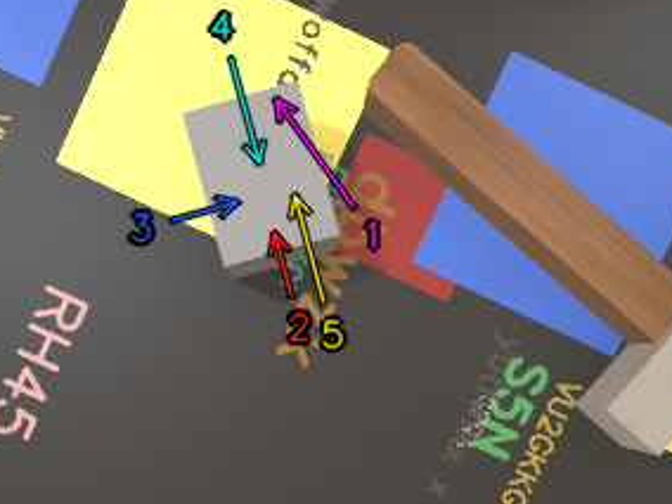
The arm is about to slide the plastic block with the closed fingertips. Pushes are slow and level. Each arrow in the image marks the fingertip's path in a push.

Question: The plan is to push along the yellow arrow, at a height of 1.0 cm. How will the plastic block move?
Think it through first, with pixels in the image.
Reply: The push goes from (323, 302) to (295, 196).
In the image, it goes mostly up.
The center of mass is at (263, 186). Projected to the push's height, it's at (264, 192).
The push's line passes right of the center of mass.
Pushing up, right of the center of mass, turns it counterclockwise.
Answer: It slides, and turns counterclockwise by about 20° (seen from above).
